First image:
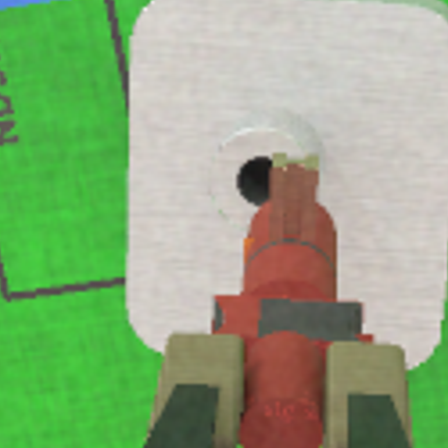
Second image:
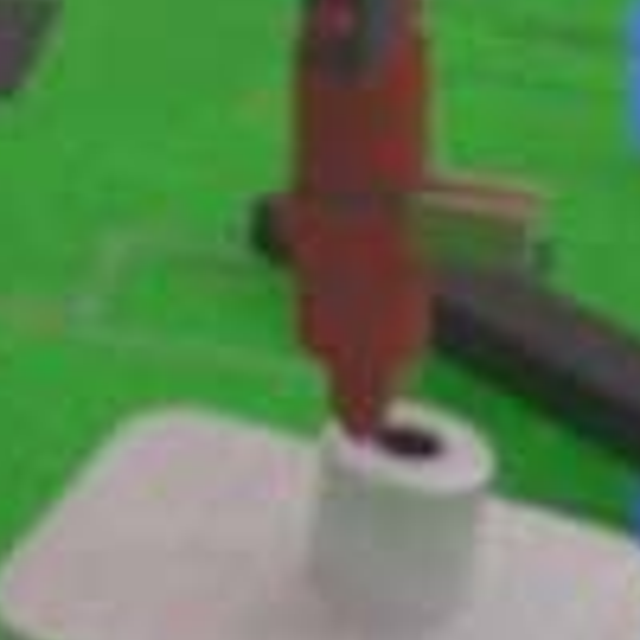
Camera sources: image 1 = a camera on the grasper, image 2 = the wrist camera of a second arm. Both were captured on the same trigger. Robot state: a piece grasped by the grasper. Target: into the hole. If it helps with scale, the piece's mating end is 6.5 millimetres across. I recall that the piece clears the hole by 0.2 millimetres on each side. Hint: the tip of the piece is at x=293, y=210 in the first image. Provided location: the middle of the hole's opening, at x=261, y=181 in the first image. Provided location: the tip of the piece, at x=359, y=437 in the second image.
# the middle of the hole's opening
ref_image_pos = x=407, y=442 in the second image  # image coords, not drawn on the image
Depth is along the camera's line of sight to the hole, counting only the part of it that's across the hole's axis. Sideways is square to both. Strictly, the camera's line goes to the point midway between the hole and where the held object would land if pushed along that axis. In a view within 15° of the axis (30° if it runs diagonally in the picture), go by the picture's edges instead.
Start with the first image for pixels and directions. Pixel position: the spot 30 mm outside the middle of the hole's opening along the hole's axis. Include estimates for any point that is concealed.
x=237, y=230

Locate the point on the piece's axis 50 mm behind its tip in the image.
x=286, y=346

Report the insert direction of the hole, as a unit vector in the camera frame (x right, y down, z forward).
[0.07, -0.36, 0.93]

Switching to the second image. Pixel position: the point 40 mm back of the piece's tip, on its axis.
x=360, y=73

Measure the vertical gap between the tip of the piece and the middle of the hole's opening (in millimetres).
2 mm

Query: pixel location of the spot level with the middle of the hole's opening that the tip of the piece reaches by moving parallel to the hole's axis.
x=357, y=454

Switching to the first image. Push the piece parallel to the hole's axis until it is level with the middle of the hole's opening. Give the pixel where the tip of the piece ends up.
x=295, y=207

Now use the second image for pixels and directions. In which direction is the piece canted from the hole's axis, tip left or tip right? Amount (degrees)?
Right, 7 degrees

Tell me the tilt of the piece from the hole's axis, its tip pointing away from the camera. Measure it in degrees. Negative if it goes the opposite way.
3

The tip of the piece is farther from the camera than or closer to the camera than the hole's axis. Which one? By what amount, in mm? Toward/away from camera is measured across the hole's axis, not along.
Closer, 4 mm

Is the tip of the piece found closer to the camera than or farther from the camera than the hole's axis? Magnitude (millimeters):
Closer, 4 mm

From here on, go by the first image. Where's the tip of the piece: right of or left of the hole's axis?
Right

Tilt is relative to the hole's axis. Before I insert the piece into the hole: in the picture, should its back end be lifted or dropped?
Lifted

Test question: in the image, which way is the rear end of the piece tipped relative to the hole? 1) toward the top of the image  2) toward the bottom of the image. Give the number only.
2
